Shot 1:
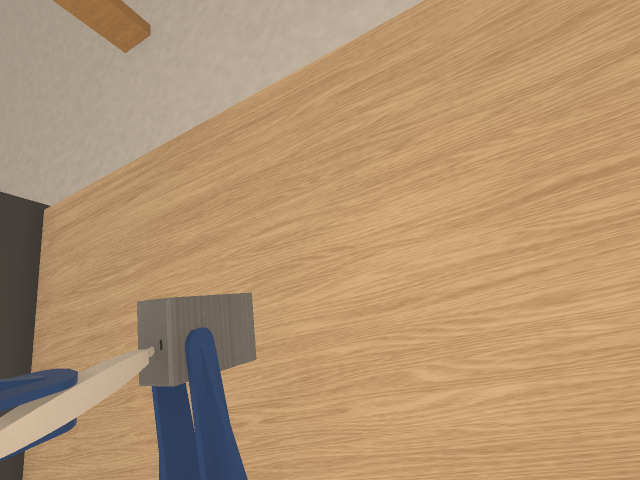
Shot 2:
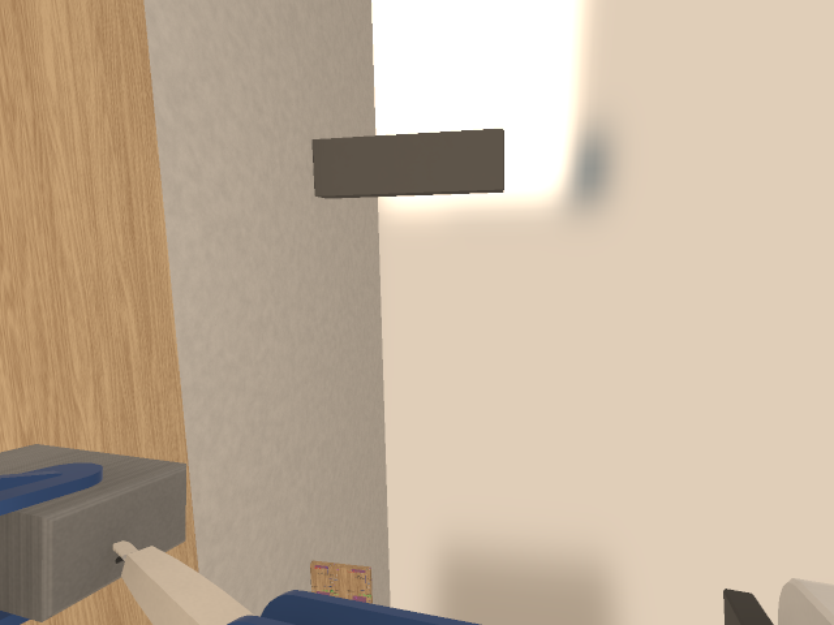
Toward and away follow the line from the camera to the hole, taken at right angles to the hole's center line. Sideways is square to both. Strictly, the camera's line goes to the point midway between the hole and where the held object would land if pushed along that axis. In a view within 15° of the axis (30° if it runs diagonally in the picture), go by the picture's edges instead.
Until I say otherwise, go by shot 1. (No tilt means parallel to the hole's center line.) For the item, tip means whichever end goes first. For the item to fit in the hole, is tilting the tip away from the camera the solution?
No
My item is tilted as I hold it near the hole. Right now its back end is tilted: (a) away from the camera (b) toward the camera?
b
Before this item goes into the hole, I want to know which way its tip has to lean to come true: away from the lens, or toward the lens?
Toward the lens
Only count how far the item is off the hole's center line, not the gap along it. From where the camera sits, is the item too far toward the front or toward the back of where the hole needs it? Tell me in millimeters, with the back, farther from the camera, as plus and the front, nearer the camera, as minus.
+3.9 mm
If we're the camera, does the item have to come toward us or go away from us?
toward us
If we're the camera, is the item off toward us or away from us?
away from us
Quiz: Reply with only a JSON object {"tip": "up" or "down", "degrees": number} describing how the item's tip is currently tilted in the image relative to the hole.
{"tip": "up", "degrees": 12.2}
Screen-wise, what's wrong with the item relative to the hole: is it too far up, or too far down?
It's too far down on the screen.
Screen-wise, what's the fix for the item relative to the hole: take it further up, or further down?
Take it further up on the screen.
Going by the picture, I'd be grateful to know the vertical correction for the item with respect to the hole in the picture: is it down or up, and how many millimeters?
Up, 1.4 mm
